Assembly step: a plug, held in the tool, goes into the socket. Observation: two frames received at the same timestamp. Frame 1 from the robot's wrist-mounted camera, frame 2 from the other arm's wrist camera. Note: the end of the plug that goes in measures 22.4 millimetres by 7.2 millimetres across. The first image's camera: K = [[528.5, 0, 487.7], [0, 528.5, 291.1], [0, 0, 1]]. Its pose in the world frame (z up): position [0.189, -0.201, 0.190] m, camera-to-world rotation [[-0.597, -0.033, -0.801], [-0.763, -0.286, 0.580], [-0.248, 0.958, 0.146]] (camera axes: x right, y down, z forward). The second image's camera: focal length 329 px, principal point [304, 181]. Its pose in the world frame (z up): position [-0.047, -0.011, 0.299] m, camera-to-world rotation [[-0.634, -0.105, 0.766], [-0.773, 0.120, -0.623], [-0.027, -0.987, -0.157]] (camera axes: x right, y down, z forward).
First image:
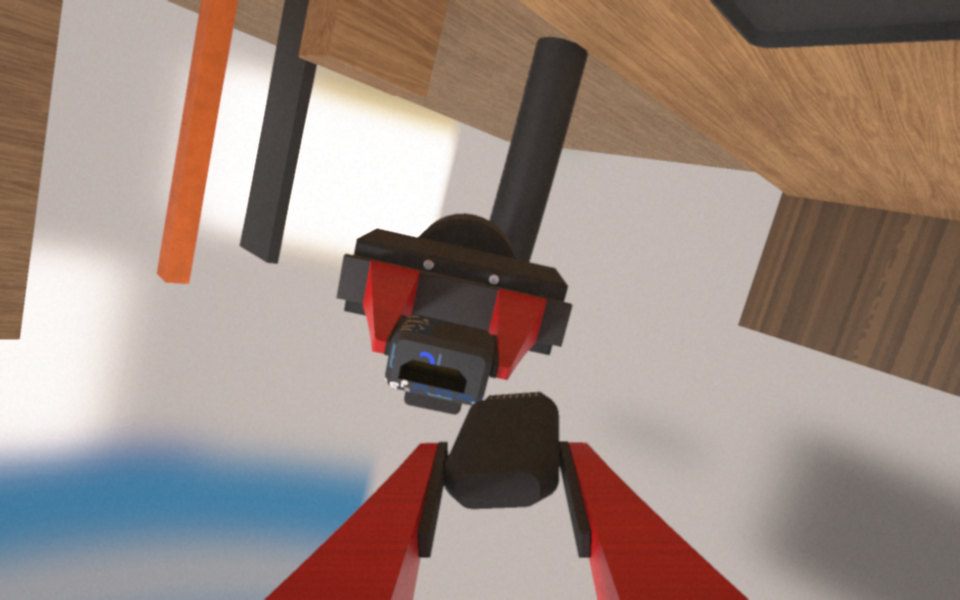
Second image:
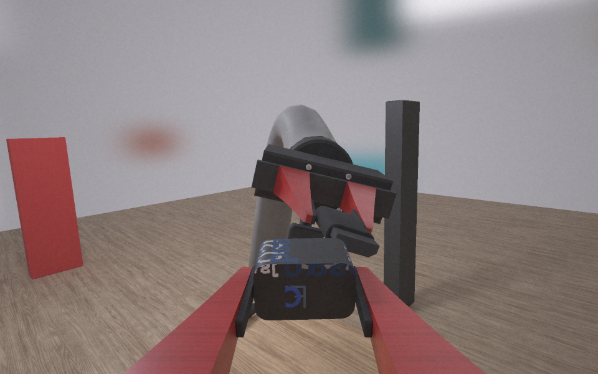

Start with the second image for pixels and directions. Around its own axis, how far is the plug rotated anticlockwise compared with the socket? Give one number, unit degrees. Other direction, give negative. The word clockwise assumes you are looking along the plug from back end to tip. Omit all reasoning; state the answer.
20

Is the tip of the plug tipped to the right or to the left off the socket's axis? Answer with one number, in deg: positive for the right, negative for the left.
7

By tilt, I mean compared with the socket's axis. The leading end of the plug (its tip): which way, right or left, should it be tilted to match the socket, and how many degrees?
Left, 7°

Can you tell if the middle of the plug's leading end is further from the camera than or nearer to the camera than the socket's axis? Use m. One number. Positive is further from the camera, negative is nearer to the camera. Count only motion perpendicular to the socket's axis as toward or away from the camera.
0.011

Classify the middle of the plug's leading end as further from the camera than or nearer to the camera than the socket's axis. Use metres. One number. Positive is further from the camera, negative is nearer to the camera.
0.011

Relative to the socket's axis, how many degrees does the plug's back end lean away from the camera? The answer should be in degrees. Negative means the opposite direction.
0

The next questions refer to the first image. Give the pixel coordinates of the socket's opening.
[433, 375]

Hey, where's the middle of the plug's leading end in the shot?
[515, 404]

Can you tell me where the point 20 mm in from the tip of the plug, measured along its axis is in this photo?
[509, 431]

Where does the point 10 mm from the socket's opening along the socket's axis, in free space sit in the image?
[429, 387]

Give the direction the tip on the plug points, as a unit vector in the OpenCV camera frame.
[0.13, -0.16, 0.98]

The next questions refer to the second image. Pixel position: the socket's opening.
[300, 256]

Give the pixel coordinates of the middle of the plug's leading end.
[356, 246]

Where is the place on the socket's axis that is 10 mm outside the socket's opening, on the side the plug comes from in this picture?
[299, 246]

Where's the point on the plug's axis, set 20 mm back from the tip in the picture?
[345, 232]

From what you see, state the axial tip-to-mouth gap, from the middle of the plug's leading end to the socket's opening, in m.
0.019

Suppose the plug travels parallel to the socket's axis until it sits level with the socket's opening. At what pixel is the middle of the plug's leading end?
[364, 265]

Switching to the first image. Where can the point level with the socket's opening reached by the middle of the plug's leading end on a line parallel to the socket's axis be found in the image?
[514, 380]

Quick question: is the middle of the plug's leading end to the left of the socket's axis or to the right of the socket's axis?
right

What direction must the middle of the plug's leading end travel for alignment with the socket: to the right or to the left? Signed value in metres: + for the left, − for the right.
0.027
